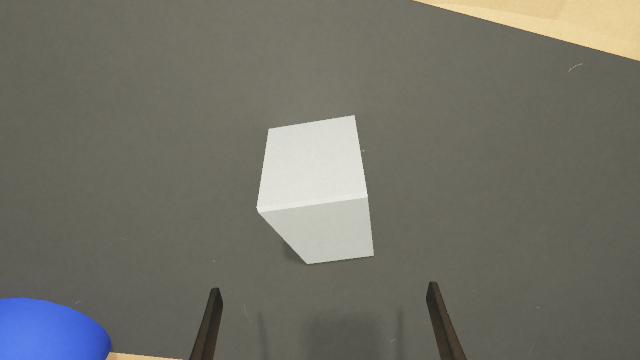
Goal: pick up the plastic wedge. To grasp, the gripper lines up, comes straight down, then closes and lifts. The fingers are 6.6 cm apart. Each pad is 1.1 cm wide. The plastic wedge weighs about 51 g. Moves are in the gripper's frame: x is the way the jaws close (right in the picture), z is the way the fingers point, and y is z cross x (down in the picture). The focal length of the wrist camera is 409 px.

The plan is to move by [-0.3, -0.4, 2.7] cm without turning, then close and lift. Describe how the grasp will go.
It's held firmly, and lifts cleanly.

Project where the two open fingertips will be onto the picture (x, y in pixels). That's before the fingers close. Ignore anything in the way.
[223, 226] and [404, 221]

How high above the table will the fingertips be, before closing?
2.4 cm

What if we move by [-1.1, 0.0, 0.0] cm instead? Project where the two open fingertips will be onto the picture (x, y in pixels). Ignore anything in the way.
[187, 296] and [393, 290]

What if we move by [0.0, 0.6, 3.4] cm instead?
[238, 231] and [406, 226]
